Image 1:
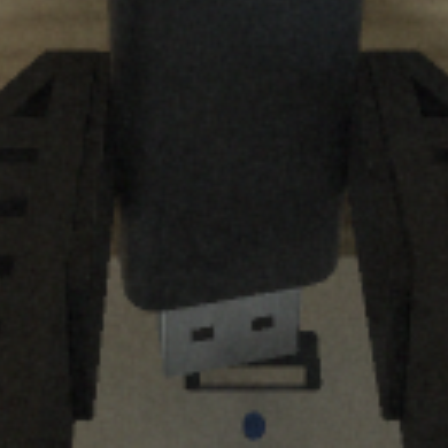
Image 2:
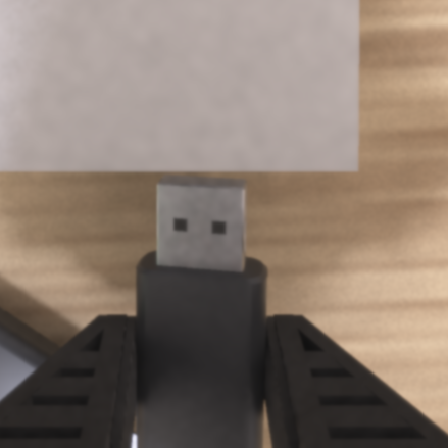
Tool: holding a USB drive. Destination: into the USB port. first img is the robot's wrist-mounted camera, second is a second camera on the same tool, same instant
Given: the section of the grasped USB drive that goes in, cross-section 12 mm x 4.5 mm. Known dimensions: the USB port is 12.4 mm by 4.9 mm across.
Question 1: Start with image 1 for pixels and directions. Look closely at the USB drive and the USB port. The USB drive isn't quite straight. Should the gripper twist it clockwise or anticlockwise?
clockwise
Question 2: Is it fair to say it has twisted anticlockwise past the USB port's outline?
Yes
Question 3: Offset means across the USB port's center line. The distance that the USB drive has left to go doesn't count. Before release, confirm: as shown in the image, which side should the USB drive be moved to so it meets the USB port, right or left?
Right
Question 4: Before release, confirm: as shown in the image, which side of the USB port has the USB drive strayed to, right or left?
Left
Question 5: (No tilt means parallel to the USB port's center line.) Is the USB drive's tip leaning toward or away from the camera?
It's leaning toward the camera.
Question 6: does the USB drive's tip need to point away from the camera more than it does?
yes
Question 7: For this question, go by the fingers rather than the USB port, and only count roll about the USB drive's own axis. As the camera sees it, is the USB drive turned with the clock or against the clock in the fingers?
against
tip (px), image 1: (226, 341)
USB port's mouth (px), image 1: (251, 360)
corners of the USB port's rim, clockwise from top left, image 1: (184, 331), (317, 331), (322, 390), (183, 390)
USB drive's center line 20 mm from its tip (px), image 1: (230, 195)
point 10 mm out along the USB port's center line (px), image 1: (254, 305)
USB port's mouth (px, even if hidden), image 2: (185, 157)
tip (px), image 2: (202, 180)
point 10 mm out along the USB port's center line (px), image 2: (185, 229)
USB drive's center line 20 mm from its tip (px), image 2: (201, 317)
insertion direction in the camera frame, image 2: [0.00, -1.00, -0.02]
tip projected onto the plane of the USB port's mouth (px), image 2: (202, 157)
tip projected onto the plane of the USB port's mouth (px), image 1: (226, 358)
